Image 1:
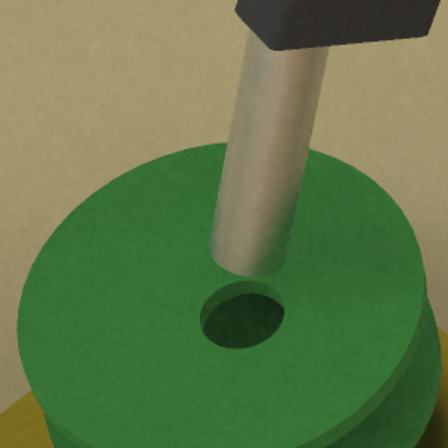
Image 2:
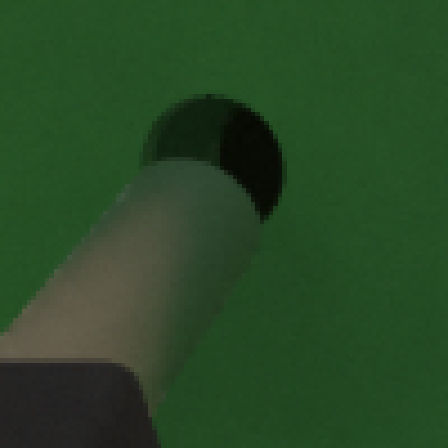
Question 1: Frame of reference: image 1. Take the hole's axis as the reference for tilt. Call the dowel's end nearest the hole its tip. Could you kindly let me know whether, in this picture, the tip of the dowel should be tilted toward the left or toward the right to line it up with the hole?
The tip should be tilted toward the right.
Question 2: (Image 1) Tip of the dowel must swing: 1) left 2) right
2
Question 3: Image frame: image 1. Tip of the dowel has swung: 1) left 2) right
1
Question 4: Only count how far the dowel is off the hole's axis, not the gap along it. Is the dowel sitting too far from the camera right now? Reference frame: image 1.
Yes
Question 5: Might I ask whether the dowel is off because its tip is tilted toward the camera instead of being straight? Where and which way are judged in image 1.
Yes
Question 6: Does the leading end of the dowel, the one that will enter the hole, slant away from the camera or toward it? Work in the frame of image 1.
toward
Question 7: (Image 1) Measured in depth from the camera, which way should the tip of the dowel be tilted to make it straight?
Away from the camera
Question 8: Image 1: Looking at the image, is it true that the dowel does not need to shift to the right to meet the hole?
Yes
